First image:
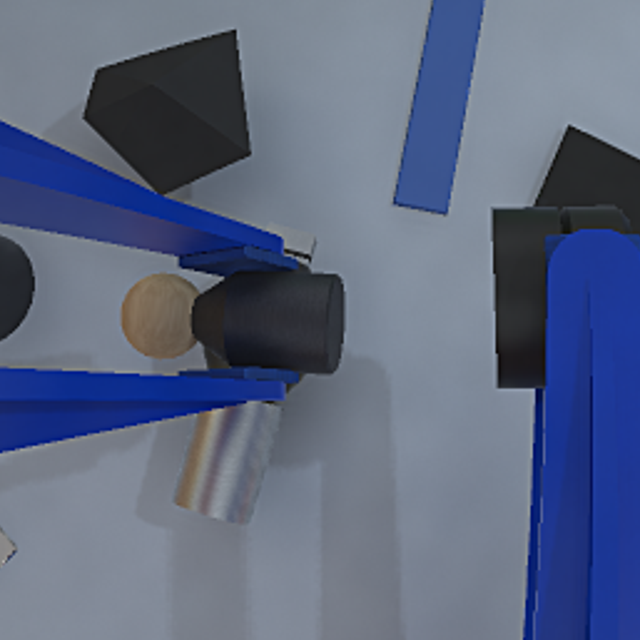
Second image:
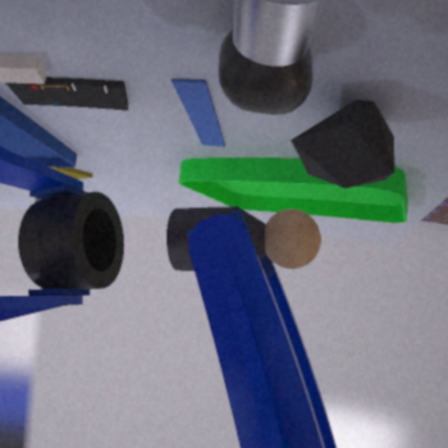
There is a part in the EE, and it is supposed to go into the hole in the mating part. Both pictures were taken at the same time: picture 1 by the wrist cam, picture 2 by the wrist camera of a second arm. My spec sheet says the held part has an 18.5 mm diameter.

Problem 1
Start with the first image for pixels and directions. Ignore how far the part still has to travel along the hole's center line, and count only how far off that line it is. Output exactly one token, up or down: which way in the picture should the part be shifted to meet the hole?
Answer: up
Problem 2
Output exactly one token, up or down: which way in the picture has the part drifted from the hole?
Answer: down
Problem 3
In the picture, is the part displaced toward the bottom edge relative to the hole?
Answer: Yes
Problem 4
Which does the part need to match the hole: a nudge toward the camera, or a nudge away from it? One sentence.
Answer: It needs a nudge away from the camera.
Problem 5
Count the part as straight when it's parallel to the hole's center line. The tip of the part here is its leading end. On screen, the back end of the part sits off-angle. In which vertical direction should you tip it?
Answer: Down
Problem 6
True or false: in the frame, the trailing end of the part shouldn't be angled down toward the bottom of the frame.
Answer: False
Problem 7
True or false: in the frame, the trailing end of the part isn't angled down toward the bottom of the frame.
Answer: True
